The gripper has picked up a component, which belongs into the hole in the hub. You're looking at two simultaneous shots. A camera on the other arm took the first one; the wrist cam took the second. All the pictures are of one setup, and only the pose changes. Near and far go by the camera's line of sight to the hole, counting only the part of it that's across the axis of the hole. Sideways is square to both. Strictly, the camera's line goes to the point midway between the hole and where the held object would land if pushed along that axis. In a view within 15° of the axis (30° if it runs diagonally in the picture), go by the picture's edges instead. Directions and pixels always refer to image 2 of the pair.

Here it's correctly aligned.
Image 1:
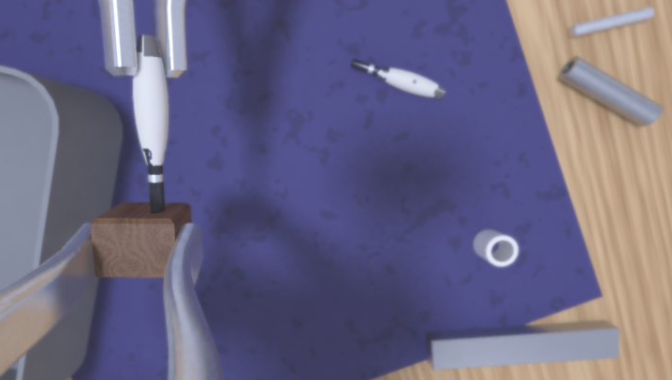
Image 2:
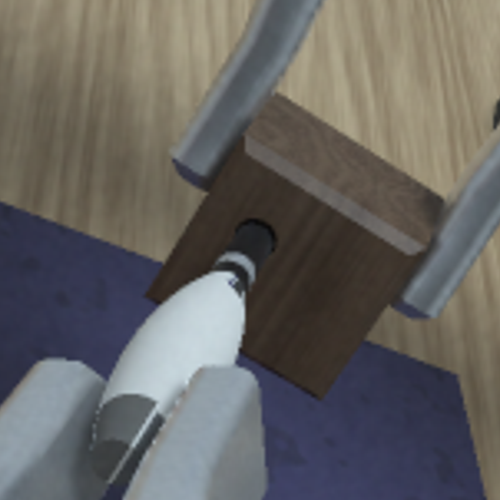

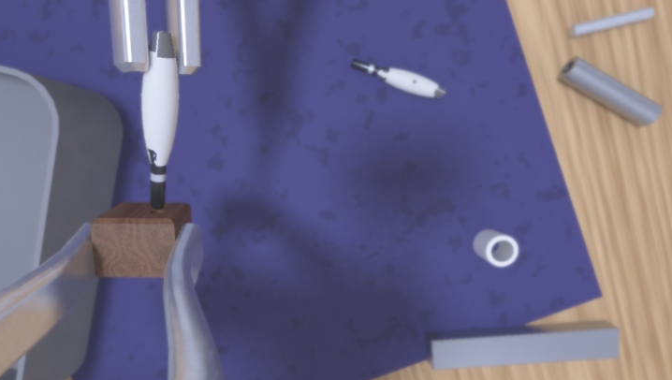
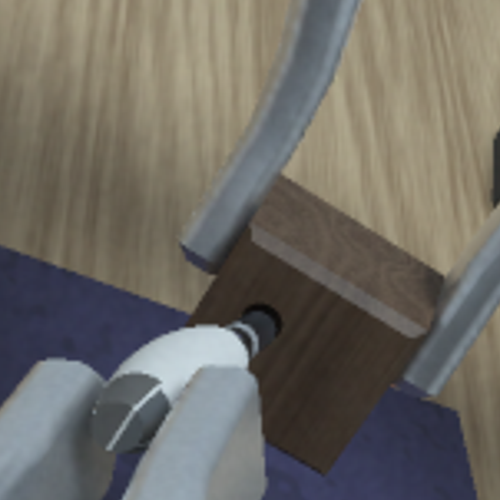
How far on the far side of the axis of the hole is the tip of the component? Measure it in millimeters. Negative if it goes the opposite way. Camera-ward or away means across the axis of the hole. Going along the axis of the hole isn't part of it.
0

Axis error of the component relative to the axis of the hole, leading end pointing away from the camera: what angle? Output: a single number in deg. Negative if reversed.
14

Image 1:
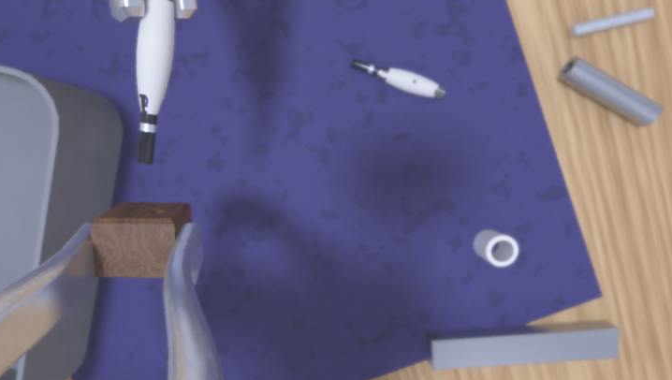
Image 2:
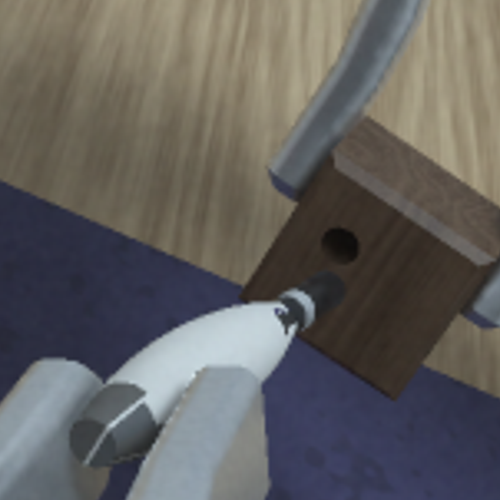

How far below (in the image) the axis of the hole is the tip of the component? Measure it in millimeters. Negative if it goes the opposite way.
0

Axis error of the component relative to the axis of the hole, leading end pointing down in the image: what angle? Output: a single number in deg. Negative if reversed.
5

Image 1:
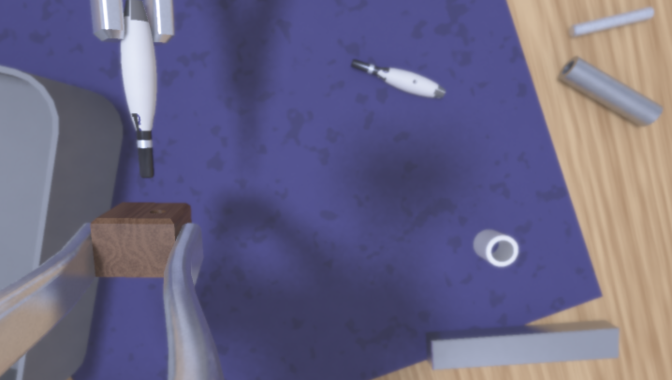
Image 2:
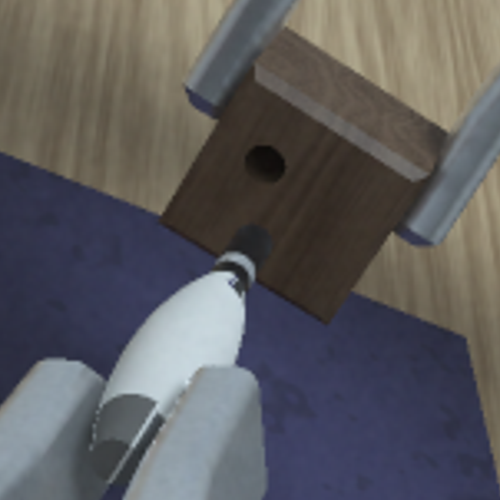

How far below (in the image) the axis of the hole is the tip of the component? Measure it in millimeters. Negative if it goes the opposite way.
5

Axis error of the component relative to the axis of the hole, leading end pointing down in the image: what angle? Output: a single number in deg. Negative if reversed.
0

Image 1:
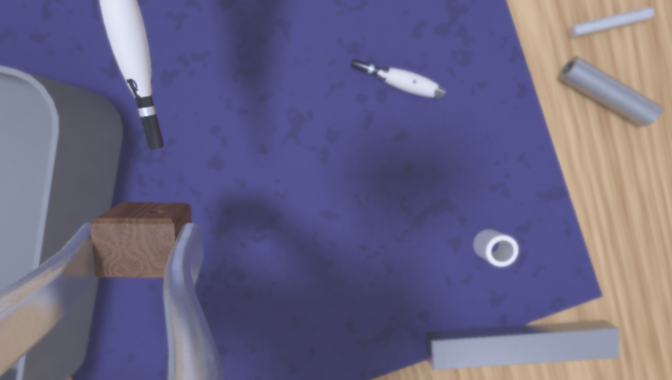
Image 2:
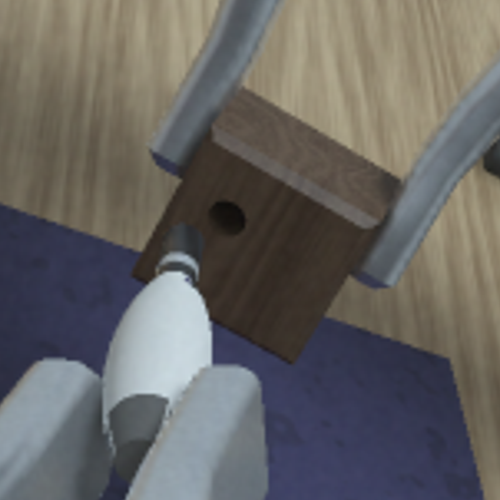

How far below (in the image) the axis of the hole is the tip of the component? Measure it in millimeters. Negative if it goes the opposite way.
-5

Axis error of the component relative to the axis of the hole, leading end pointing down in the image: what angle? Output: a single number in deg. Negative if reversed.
0
